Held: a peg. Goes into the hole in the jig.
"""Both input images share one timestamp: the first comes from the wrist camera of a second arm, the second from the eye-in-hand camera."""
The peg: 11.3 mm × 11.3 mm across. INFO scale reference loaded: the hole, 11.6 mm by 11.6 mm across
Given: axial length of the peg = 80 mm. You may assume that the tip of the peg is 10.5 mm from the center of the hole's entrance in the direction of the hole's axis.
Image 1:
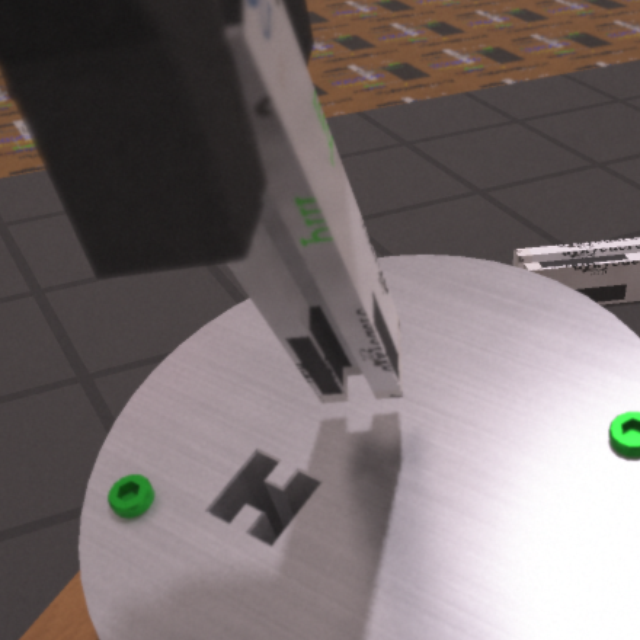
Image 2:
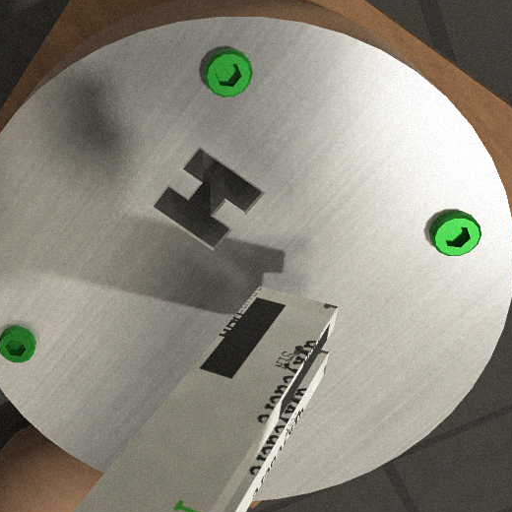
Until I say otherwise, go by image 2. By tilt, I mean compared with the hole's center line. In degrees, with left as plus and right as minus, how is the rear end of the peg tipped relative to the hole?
+21°
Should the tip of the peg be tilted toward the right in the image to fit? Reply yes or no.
no
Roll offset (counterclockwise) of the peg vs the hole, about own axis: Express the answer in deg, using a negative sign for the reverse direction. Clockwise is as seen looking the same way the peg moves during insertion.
32
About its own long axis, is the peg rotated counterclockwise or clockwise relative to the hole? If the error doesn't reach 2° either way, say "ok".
counterclockwise
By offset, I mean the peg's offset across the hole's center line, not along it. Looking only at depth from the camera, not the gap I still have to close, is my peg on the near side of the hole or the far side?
It's on the far side.
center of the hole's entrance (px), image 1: (264, 495)
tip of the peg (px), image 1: (361, 361)
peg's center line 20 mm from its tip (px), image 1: (333, 306)
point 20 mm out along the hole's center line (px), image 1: (223, 406)
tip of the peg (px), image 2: (291, 329)
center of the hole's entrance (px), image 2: (206, 200)
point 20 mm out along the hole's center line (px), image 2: (206, 254)
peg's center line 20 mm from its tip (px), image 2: (245, 397)
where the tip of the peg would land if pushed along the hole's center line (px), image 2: (286, 296)
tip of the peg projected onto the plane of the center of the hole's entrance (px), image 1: (374, 408)
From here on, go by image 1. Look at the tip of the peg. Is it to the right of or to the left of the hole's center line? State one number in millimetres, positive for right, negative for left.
19.0
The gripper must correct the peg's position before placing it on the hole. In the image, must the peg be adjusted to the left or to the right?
To the left
